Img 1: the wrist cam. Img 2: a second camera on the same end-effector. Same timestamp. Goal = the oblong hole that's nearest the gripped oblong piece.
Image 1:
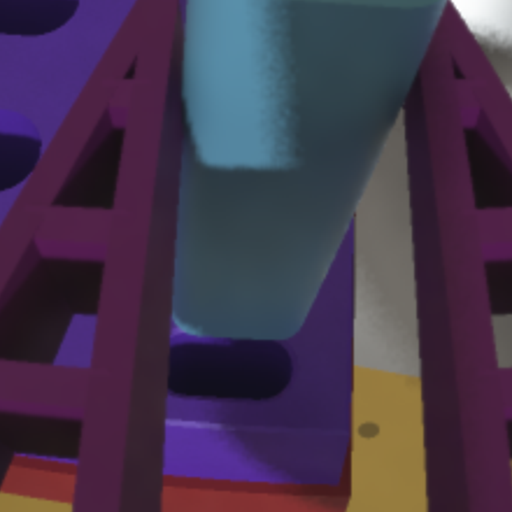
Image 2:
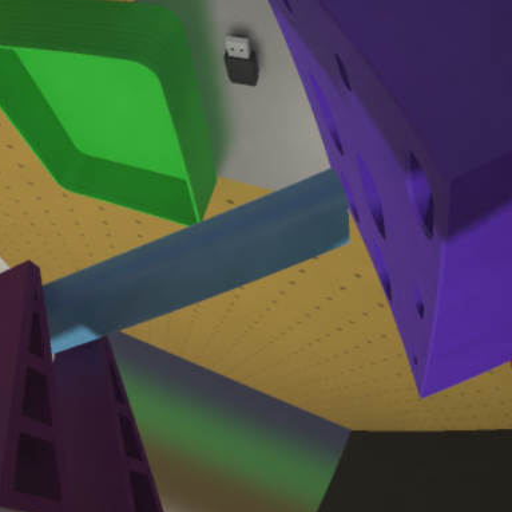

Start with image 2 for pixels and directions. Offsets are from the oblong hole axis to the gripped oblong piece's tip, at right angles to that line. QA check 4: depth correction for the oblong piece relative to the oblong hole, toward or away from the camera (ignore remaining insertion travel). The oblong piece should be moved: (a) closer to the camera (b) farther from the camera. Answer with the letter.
b

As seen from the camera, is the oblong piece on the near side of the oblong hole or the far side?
near

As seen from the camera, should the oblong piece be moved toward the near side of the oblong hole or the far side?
far

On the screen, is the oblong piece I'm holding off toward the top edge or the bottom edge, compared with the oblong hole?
top

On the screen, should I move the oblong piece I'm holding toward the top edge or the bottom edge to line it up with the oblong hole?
bottom

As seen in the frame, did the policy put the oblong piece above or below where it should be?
Above

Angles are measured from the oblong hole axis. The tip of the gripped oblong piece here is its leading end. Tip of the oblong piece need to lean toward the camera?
Yes

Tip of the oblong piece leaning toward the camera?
No

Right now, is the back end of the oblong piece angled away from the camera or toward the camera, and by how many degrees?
Toward the camera, 8 degrees
